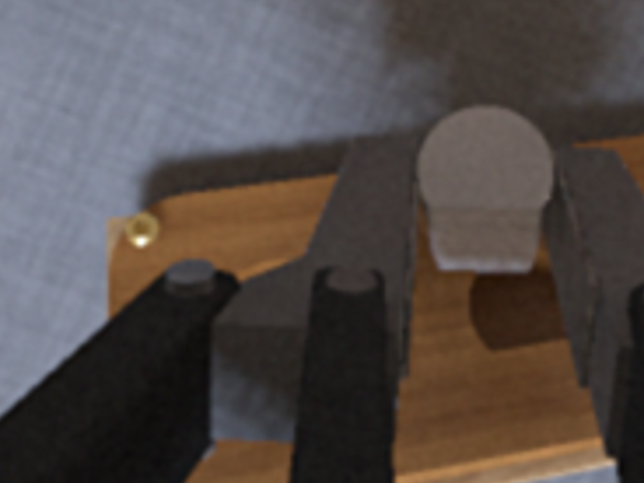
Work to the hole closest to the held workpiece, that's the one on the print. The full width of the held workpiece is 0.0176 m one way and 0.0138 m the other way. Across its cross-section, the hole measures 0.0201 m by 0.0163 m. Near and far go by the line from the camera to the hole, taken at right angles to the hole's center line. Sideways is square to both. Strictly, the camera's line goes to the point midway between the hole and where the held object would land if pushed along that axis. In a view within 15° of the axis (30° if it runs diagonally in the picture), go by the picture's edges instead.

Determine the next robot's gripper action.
Tilt the held workpiece's rear end 4 degrees to the right and 11 degrees away from the viewer, pivoting on its tip. Twist it 13 degrees anticlockwise, as seen from its rear end. Shift the held workpiece 11 mm to the right and 6 mm toward the viewer. Then slide it straight in.

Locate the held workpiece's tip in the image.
(484,240)

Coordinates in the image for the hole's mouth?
(528,305)

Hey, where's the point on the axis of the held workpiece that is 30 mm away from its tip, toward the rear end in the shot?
(485,186)

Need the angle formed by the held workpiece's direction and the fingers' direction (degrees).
41 degrees

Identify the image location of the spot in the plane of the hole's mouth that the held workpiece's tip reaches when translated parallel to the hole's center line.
(481,246)
